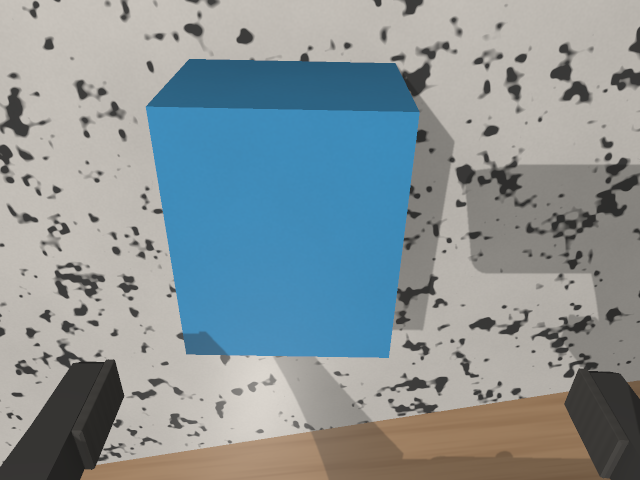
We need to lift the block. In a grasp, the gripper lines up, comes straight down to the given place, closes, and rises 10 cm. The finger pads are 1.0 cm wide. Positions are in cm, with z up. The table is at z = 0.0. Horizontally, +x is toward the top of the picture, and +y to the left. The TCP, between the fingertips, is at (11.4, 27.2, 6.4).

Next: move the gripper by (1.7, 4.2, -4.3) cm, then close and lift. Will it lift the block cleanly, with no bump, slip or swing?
No.
